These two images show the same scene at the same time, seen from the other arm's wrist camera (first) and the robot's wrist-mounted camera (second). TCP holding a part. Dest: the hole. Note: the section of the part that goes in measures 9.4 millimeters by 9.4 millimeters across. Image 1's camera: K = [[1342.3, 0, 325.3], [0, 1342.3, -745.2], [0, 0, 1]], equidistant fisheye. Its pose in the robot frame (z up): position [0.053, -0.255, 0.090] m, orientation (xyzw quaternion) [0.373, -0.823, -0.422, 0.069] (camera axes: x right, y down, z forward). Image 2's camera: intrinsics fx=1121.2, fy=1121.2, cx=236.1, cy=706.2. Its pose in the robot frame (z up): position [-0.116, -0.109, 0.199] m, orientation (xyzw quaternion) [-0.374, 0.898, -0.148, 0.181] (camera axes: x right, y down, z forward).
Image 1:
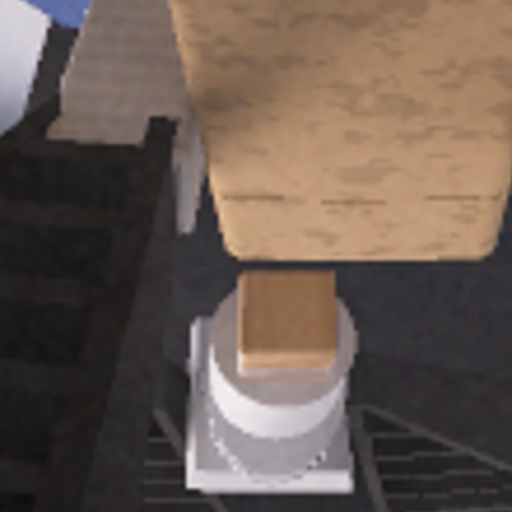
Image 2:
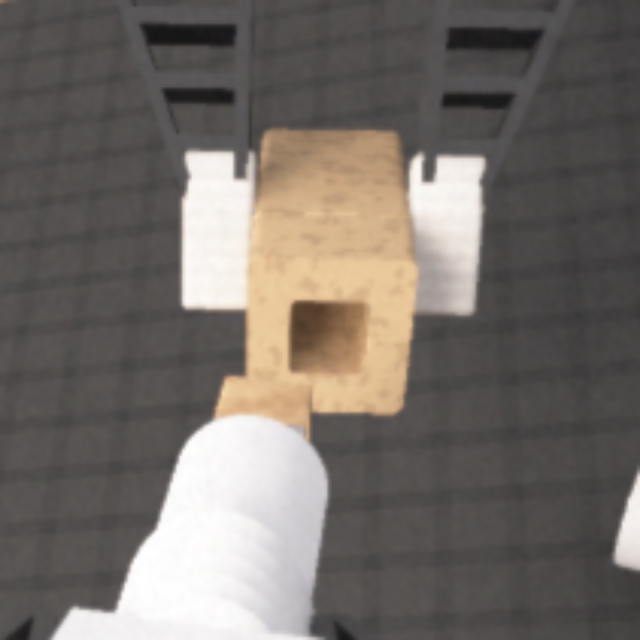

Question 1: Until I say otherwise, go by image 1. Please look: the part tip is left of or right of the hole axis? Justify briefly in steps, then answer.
Leading end at (288, 311), hole at (360, 146)
Gap along the axis ≈ 30.3 mm
Pushed straight in, it lands at (273, 210)
Its miss has a component of 91.1 px left
Scale that way ≈ 12.35 px/mm
Offset = 91.1 / 12.35 = 7.4 mm
Answer: left

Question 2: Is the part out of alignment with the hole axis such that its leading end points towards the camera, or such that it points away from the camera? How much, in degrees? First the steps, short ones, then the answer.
Leading end at (288, 311)
50 mm back along its center line: (270, 401)
If it were straight, that would be at (304, 412)
The difference has a component of 12.0 px away from the camera
At about 6.75 px/mm, that's 12.0 / 6.75 = 1.8 mm
Its tail end leans asin(1.8 / 50) = 2° that way, so its leading end points towards the camera
Answer: towards, 2°

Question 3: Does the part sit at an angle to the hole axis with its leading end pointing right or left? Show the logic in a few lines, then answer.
Leading end at (288, 311)
50 mm back along its center line: (270, 401)
If it were straight, that would be at (304, 412)
The difference has a component of 33.9 px left
At about 7.84 px/mm, that's 33.9 / 7.84 = 4.3 mm
Its tail end leans asin(4.3 / 50) = 5° that way, so its leading end points right
Answer: right

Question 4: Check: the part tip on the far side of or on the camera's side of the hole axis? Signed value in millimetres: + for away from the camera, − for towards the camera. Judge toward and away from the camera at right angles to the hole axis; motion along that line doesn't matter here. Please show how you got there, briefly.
Image 1: leading end at (288, 311), hole at (360, 146)
Image 2: leading end at (267, 417), hole at (328, 339)
Let g be the gap along the axis, d the offset away from image 1's camera, and s the offset to the right in image 1
s ≈ -7.4 mm
In image 1 it looks 17.9 mm out along the axis: 0.41 g - 0.91 d - 0.07 s = 17.9
In image 2 it looks 7.9 mm out along the axis: 0.45 g + 0.88 d + 0.12 s = 7.9
Solving: g = 30.2 mm, d = -5.5 mm
Answer: -5.5
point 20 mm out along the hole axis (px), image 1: (360, 225)
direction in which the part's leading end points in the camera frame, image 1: [0.07, -0.87, -0.49]
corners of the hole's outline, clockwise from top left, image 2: (290, 300), (370, 302), (364, 376), (288, 374)
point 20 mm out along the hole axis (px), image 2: (328, 419)
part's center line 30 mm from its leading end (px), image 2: (225, 598)
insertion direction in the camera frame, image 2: [0.06, -0.71, 0.71]
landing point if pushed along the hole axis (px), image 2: (276, 292)
